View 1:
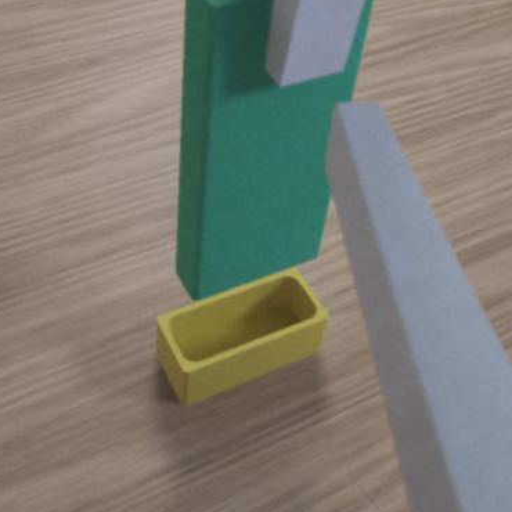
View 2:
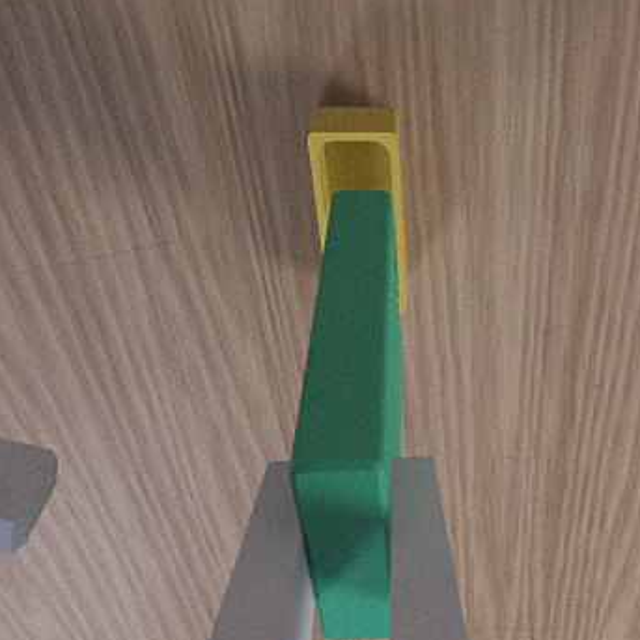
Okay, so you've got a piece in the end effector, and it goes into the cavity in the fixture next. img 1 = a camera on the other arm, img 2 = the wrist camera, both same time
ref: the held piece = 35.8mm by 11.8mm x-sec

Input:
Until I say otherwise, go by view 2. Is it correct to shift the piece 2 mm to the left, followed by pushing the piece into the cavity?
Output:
Yes. It's already straight, so go ahead.
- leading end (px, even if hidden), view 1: (247, 264)
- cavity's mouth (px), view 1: (243, 317)
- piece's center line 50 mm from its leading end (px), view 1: (267, 111)
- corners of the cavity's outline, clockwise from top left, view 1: (163, 319), (293, 272), (321, 314), (188, 366)
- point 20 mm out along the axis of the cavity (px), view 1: (249, 268)
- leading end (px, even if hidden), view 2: (368, 273)
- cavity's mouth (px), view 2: (361, 230)
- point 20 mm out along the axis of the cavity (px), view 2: (357, 273)
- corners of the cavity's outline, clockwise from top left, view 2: (315, 140), (389, 140), (399, 307), (336, 308)
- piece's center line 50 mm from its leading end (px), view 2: (359, 418)
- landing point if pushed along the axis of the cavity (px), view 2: (371, 233)
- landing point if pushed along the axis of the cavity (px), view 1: (241, 309)
